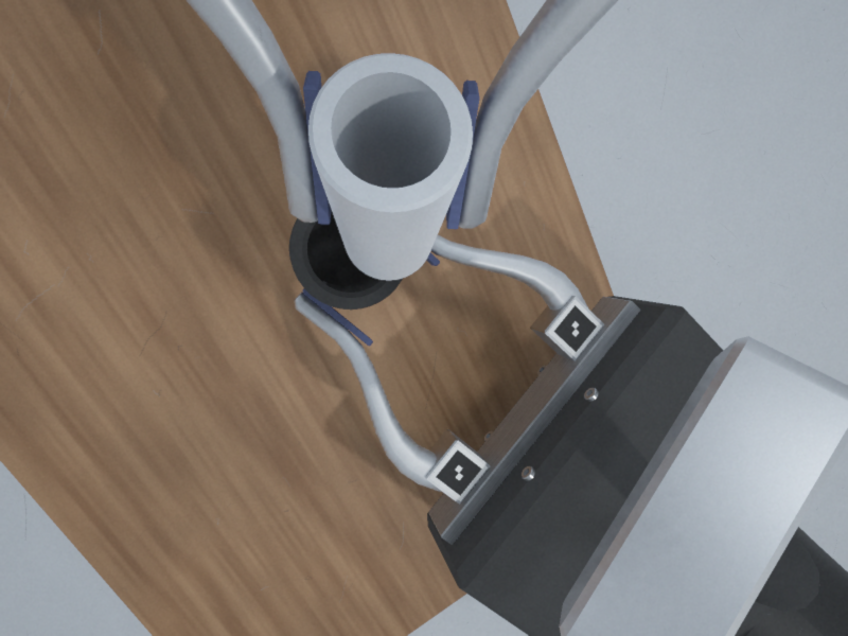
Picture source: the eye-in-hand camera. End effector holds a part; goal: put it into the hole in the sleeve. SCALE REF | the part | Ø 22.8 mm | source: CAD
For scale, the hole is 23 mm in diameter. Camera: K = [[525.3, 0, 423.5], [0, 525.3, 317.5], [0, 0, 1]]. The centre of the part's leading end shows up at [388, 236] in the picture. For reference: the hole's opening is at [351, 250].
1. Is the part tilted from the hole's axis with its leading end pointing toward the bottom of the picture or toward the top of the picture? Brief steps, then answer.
Leading end at [388, 236]
50 mm back along its center line: [390, 163]
If it were straight, that would be at [444, 231]
The difference has a component of 67.2 px toward the top of the picture
At about 6.27 px/mm, that's 67.2 / 6.27 = 10.7 mm
Its tail end leans asin(10.7 / 50) = 12° that way, so its leading end points toward the bottom of the picture
=> down
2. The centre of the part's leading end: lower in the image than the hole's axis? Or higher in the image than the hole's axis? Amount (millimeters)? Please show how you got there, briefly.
Leading end at [388, 236], hole at [351, 250]
Gap along the axis ≈ 7.8 mm
Pushed straight in, it lands at [383, 236]
Its miss has a component of 13.4 px toward the top of the picture
Scale that way ≈ 3.76 px/mm
Offset = 13.4 / 3.76 = 3.6 mm
=> 3.6 mm higher
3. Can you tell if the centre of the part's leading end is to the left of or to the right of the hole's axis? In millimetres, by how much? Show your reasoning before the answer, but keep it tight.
Leading end at [388, 236], hole at [351, 250]
Gap along the axis ≈ 7.8 mm
Pushed straight in, it lands at [383, 236]
Its miss has a component of 32.0 px to the right
Scale that way ≈ 3.71 px/mm
Offset = 32.0 / 3.71 = 8.6 mm
=> 8.6 mm right
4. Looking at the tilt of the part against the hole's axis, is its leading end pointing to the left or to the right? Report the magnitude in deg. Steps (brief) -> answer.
Leading end at [388, 236]
50 mm back along its center line: [390, 163]
If it were straight, that would be at [444, 231]
The difference has a component of 51.1 px to the left
At about 5.97 px/mm, that's 51.1 / 5.97 = 8.6 mm
Its tail end leans asin(8.6 / 50) = 10° that way, so its leading end points to the right
=> 10° right
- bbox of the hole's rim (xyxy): [307, 206, 393, 292]
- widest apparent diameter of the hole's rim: 87 px
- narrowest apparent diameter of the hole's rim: 85 px
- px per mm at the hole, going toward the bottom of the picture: 3.8
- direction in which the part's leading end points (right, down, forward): [-0.07, 0.08, 0.99]
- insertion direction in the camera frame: [-0.25, -0.13, 0.96]
